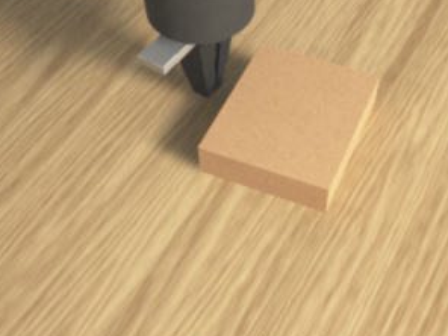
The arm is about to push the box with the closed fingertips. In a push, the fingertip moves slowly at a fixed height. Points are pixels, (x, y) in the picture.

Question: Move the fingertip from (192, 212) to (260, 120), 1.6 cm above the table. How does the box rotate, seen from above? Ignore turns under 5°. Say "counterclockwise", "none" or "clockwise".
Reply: clockwise
